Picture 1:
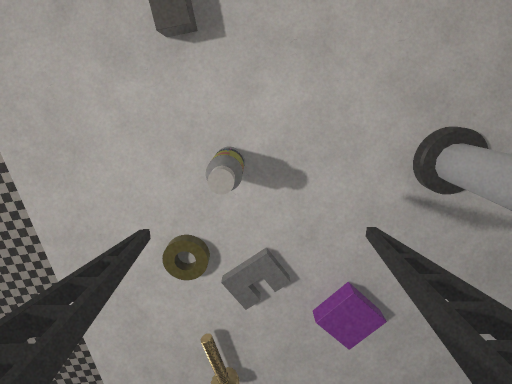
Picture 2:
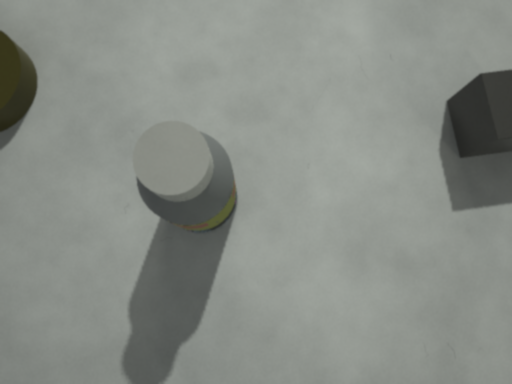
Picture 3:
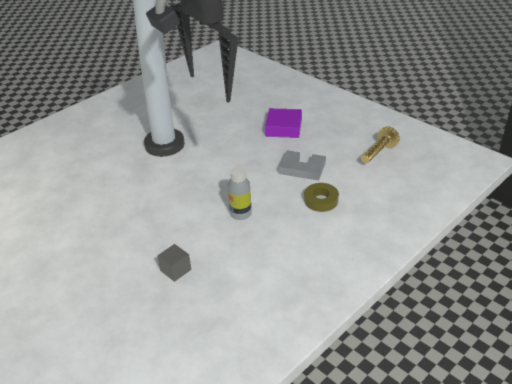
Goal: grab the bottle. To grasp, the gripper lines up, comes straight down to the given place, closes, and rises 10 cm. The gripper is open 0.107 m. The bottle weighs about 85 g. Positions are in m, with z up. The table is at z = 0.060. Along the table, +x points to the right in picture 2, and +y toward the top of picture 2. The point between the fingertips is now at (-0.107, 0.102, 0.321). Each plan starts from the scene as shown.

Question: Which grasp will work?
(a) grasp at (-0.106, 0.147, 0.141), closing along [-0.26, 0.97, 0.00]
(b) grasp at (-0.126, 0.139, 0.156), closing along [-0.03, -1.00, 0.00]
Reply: (b)

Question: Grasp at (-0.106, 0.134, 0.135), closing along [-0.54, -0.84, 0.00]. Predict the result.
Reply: It slips out as the fingers close.

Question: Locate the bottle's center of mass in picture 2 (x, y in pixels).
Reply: (193, 186)

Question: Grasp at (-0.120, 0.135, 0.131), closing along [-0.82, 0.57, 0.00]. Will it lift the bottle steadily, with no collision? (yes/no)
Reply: yes

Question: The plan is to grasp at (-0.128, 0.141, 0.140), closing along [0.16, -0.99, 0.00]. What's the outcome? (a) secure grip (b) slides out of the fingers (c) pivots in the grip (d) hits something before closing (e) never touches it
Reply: a

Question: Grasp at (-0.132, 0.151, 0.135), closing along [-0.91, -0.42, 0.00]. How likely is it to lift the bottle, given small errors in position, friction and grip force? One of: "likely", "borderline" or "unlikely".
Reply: borderline

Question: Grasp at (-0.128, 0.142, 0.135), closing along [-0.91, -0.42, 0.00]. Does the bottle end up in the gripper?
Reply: Yes.

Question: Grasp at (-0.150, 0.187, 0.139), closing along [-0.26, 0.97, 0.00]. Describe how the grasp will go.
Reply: A finger hits the bottle on the way in.

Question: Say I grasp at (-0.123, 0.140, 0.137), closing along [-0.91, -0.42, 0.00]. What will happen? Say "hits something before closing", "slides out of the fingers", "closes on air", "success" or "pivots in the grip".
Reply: success

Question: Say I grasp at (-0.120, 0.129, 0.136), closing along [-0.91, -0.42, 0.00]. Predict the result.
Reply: It slips out of the fingers as they lift.
